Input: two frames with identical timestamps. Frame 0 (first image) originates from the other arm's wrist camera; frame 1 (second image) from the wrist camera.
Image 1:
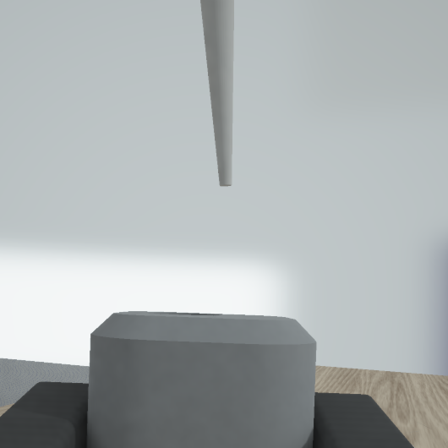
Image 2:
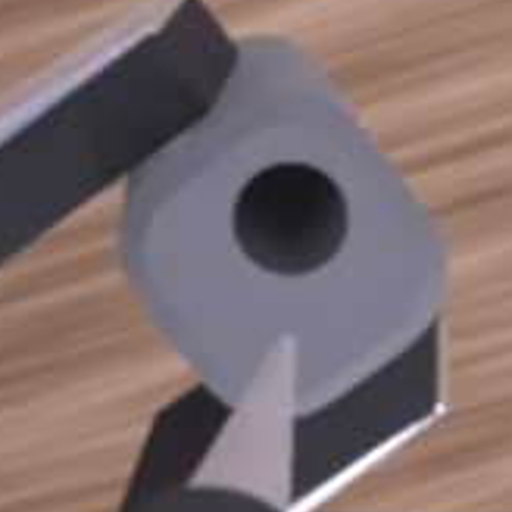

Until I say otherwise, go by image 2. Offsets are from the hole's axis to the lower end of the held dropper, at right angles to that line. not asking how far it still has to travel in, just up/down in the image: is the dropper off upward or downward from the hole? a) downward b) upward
a
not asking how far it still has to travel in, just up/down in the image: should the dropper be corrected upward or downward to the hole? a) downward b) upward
b
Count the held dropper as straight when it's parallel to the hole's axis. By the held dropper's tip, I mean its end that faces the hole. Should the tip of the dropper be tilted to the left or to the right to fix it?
The tip should be tilted to the left.
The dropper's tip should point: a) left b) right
a
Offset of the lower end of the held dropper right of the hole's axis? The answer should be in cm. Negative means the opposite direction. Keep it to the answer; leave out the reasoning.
-0.1
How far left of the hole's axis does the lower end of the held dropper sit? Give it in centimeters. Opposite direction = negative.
0.1
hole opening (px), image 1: (184, 313)
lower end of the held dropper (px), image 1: (225, 185)
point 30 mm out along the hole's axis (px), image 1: (192, 65)
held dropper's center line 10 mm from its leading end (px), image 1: (221, 92)
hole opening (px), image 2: (290, 219)
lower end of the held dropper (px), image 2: (286, 344)
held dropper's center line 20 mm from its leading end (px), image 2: (262, 423)
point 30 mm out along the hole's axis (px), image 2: (317, 307)
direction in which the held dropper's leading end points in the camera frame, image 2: [0.13, -0.18, 0.97]
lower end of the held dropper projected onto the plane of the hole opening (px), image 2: (275, 297)
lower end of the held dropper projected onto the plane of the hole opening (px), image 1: (220, 316)
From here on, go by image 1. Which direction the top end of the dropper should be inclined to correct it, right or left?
It should be inclined to the right.
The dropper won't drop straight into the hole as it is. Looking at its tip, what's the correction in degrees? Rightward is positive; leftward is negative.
-5°
